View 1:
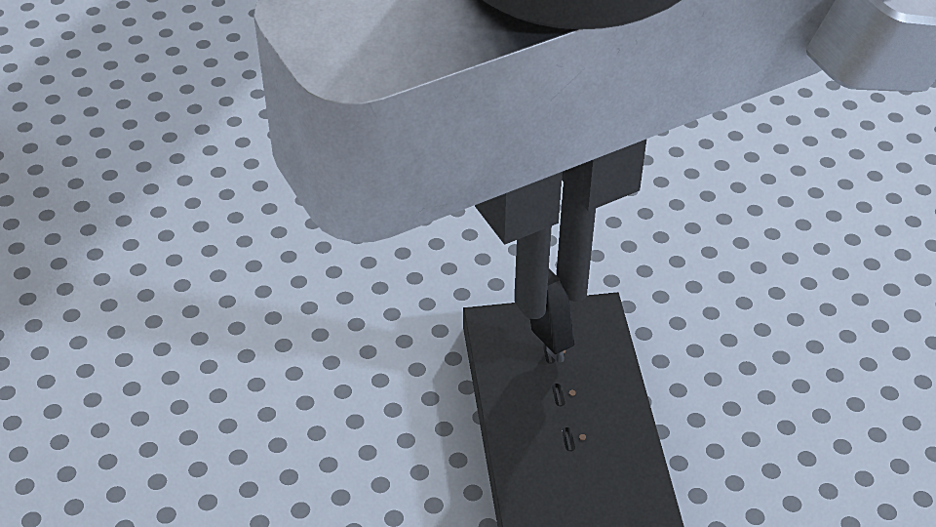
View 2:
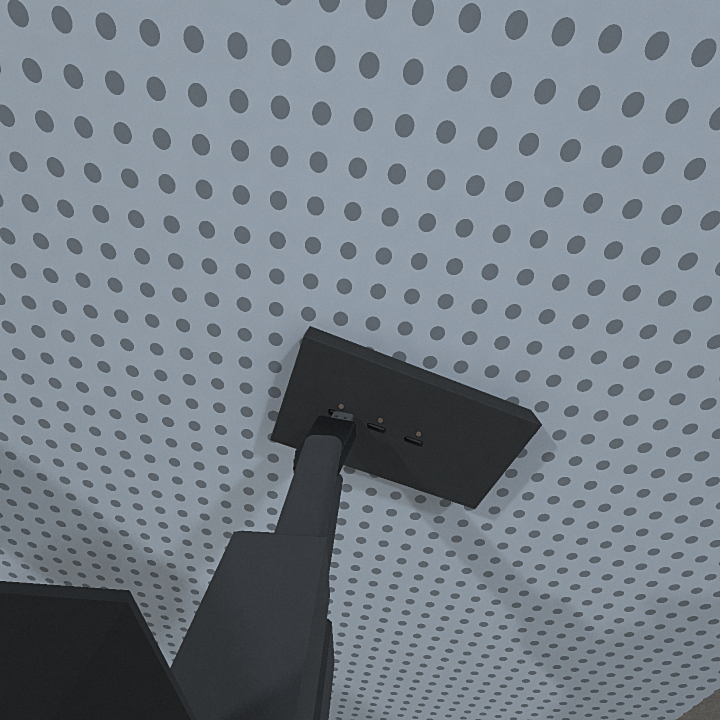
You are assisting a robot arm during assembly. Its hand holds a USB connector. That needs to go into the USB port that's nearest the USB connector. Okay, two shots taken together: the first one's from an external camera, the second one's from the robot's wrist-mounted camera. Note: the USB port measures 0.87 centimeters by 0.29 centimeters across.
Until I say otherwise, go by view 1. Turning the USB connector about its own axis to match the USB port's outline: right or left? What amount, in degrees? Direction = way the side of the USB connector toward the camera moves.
21° left
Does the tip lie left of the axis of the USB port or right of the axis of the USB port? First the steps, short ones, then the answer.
Tip at x=555, y=355, USB port at x=549, y=352
Gap along the axis ≈ 1.0 mm
Pushed straight in, it lands at x=555, y=357
Its miss has a component of 6.5 px right
Scale that way ≈ 3.22 px/mm
Offset = 6.5 / 3.22 = 2.0 mm
=> Right
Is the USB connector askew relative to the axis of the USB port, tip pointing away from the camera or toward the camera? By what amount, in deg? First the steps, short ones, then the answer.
If it were straight, the USB connector would be seen about 39° from end-on
It's seen about 49° from end-on
Its tail end leans 49 - 39 = 10° away from the camera, so its tip points toward the camera
=> 10° toward
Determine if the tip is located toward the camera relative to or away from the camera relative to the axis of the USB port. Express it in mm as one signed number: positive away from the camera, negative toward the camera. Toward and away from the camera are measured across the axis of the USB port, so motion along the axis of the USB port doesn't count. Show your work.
View 1: tip at x=555, y=355, USB port at x=549, y=352
View 2: tip at x=343, y=414, USB port at x=337, y=414
Let g be the gap along the axis, d the offset away from view 1's camera, and s the offset to the right in view 1
s ≈ 2.0 mm
In view 1 it looks -0.7 mm out along the axis: 0.63 g + 0.78 d = -0.7
In view 2 it looks -0.4 mm out along the axis: 0.58 g - 0.31 d - 0.75 s = -0.4
Solving: g = 1.0 mm, d = -1.7 mm
=> -1.7
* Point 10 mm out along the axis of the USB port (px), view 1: x=550, y=332
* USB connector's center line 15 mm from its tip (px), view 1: x=550, y=318
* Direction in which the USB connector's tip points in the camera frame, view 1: [0.14, 0.79, 0.60]
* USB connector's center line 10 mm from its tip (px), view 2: x=334, y=430
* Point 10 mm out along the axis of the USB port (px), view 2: x=334, y=430
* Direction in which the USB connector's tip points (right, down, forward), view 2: [0.29, -0.44, 0.85]
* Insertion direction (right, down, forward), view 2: [0.06, -0.42, 0.90]
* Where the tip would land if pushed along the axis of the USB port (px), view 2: x=344, y=413
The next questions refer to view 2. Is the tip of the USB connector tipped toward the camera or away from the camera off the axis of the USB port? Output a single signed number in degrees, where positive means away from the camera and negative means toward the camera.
-5
